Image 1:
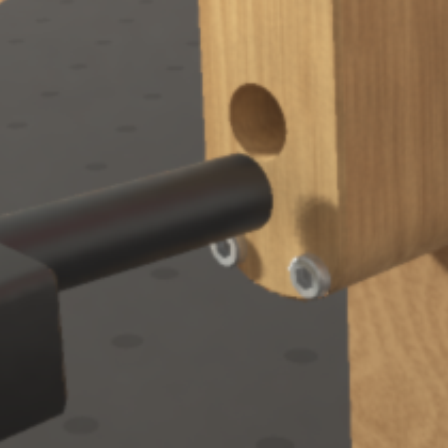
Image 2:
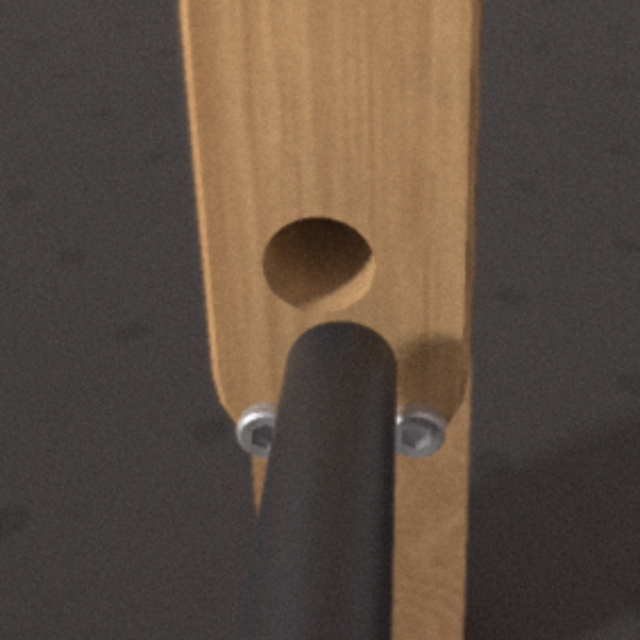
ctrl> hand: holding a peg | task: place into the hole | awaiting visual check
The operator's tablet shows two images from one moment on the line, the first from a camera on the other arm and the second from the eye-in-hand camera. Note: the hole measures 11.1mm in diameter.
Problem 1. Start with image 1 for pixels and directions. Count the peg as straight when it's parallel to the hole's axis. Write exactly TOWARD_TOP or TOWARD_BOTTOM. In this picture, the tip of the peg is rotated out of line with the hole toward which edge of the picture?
TOWARD_BOTTOM
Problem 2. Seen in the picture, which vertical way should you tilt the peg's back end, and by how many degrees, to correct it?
Down, 2°
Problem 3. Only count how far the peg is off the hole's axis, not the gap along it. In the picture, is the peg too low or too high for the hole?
It's too low in the picture.
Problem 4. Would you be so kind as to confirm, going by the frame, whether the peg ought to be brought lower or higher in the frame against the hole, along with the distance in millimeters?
Higher, 9 mm
